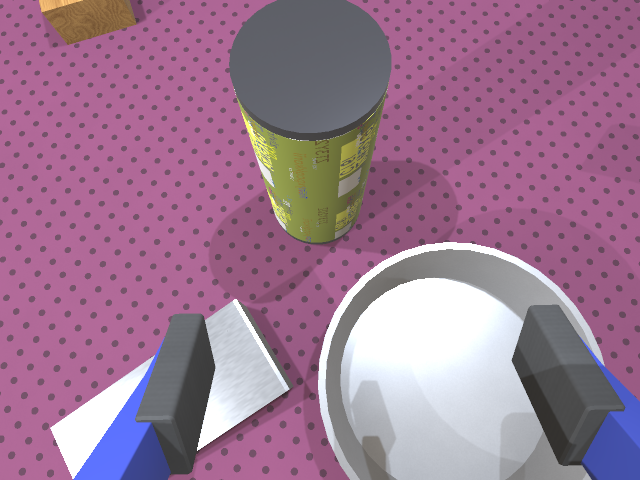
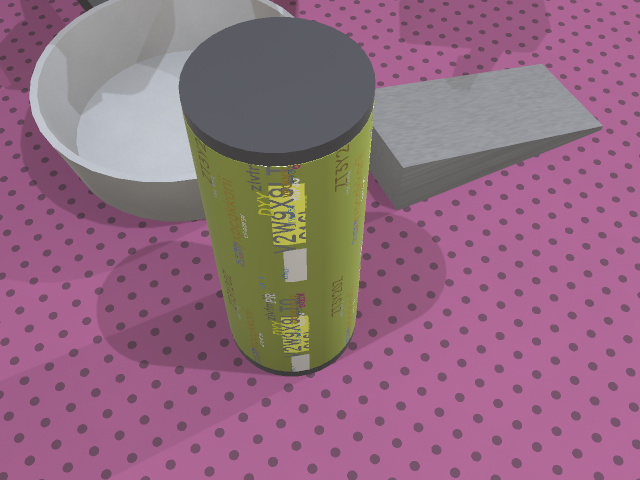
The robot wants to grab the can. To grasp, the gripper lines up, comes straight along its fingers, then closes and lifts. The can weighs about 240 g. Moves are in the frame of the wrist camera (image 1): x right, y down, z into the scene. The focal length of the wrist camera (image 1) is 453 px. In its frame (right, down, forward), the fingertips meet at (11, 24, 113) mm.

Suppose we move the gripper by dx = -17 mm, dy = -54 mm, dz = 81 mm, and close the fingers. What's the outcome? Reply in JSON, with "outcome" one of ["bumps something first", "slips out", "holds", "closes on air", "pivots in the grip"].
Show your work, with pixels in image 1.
Open fingertips: (216, 172) and (396, 167)
Their height above the table: 81 mm
Way in: clear.
The fingers overlap it by 22 mm from their tips.
Width at the pads: 48 mm
Once gripped, the pads press on it about 25° from head-on.
Weight: about 240 g
Center of mass: (314, 153)
The pads can hold that.
Answer: {"outcome": "holds"}

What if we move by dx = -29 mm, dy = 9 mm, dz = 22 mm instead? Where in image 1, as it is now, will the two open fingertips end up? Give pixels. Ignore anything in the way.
(132, 356) and (390, 350)

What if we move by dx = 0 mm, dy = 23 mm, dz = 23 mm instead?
(229, 399) and (484, 393)

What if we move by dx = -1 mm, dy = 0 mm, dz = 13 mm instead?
(218, 330) and (494, 324)

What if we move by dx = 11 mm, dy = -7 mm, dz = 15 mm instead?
(262, 306) and (536, 300)

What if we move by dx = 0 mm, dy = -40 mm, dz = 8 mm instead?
(217, 186) and (505, 179)

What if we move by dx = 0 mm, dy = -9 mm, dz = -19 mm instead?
(187, 317) and (559, 308)

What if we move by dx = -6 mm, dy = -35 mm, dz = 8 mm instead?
(196, 202) and (484, 195)
